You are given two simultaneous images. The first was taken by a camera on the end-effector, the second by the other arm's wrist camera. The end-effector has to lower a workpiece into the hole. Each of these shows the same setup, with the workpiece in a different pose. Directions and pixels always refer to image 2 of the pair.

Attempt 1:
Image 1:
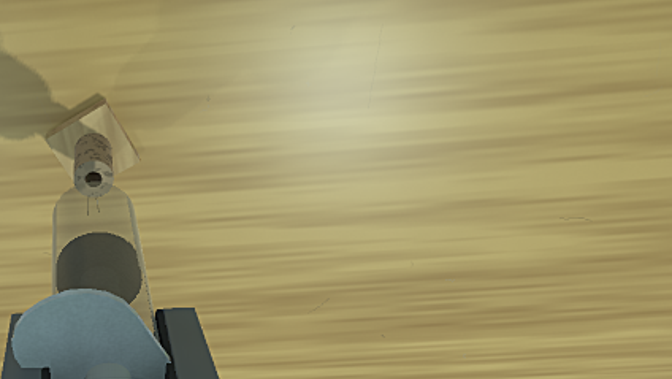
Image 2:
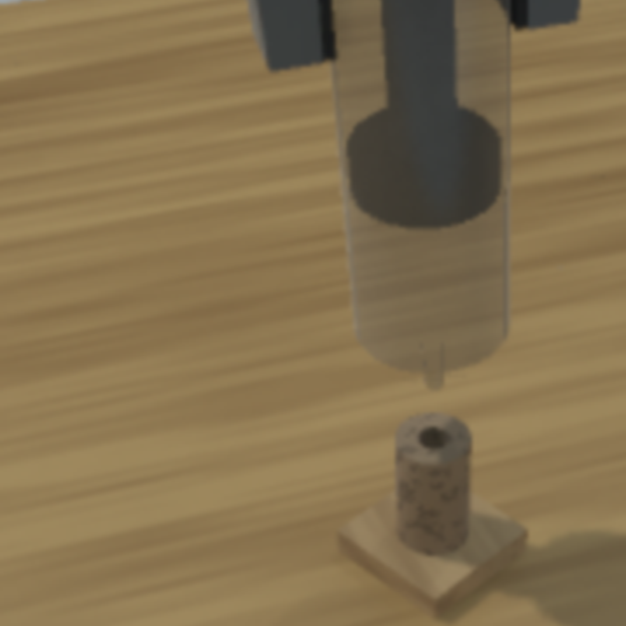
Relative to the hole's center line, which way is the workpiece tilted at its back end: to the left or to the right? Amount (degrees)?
2° left
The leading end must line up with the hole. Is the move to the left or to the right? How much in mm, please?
0.2 mm left
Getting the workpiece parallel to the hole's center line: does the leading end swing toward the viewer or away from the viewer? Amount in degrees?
0°
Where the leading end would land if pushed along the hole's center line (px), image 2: (434, 432)

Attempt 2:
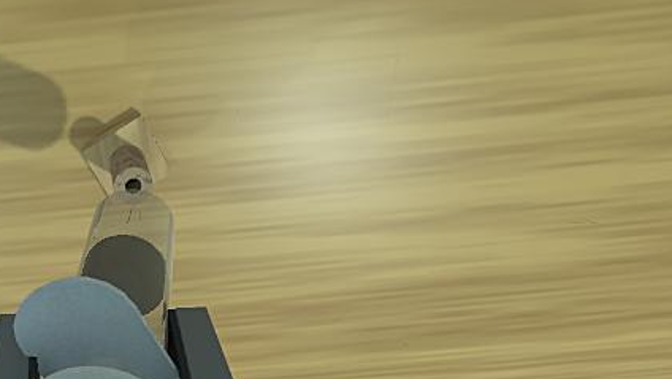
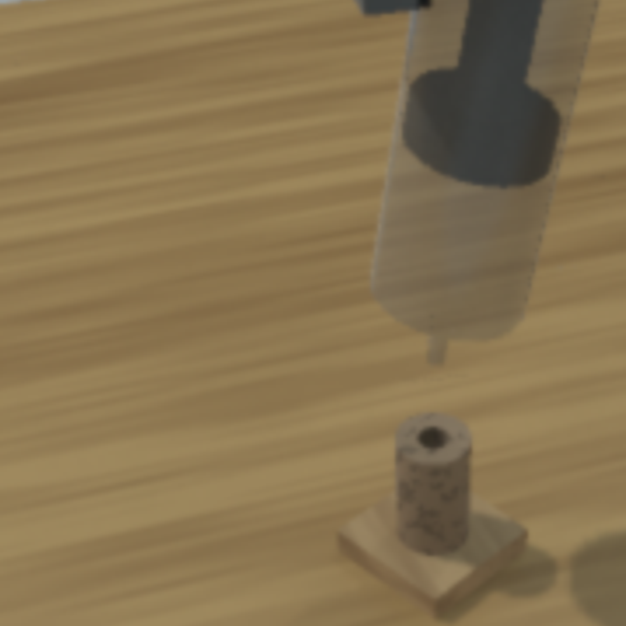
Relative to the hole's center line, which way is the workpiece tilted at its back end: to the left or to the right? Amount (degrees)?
9° right
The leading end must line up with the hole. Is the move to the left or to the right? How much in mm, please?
0.2 mm left
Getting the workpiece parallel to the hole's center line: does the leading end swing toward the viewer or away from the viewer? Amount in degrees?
5° away
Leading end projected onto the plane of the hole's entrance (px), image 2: (434, 433)

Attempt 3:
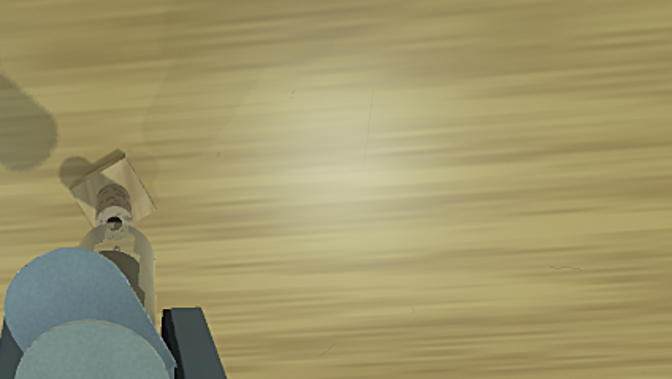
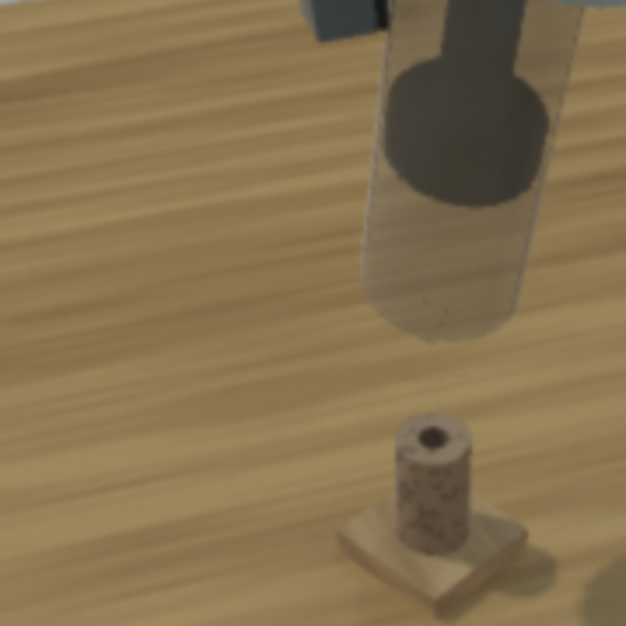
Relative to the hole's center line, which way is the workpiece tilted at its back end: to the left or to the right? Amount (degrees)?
7° right
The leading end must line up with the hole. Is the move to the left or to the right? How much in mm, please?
0.4 mm right
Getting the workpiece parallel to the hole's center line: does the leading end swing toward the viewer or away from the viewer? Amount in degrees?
8° toward
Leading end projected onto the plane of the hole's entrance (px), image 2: (430, 437)

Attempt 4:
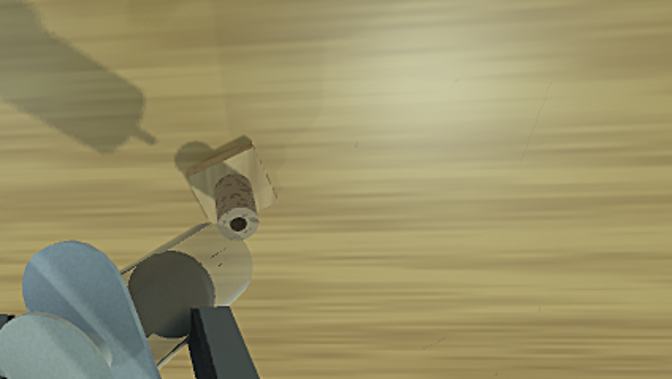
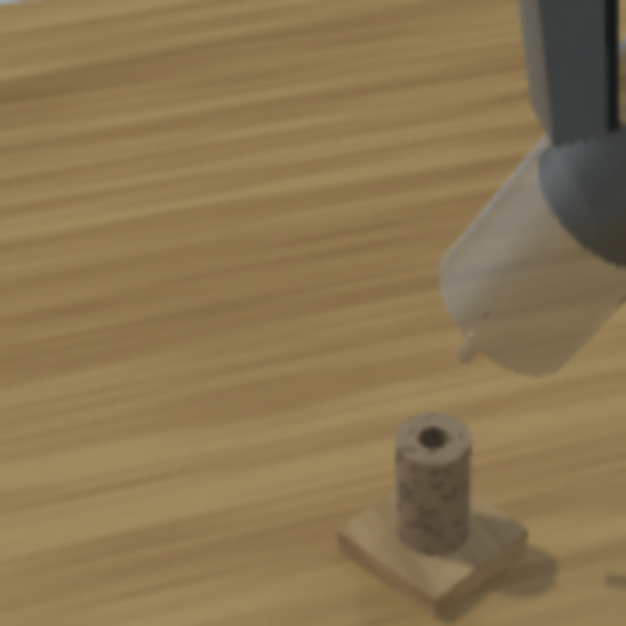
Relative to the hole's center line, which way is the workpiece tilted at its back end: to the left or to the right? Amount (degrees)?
32° right
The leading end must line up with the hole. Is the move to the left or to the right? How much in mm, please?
4.6 mm left
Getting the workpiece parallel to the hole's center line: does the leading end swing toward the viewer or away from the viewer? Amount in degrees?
8° toward
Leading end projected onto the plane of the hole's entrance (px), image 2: (462, 434)

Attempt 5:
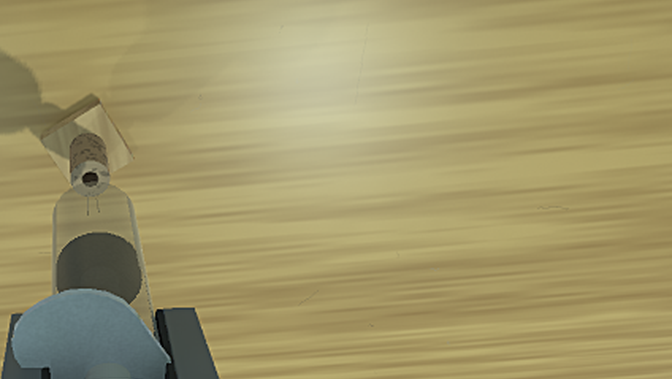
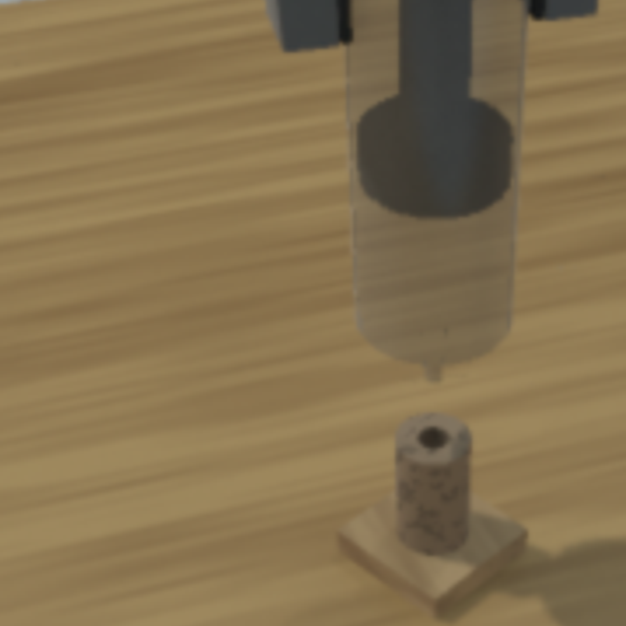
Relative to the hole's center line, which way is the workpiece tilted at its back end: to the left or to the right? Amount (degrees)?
0°
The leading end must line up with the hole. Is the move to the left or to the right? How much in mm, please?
0.0 mm
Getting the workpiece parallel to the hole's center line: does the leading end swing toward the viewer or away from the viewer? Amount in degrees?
0°
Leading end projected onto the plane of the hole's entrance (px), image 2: (433, 438)
